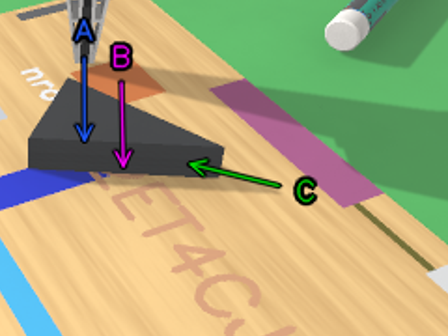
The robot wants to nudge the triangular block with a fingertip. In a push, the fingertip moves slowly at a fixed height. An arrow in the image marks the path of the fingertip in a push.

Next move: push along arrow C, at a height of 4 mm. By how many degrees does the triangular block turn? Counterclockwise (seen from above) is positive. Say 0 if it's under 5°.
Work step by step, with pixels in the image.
The push goes from (279, 185) to (190, 164).
In the image, it goes mostly left.
The center of mass is at (103, 134). Projected to the push's height, it's at (103, 142).
The push's line passes through the center of mass.
Pushing left, through the center of mass, slides it with almost no turn.
Answer: 0
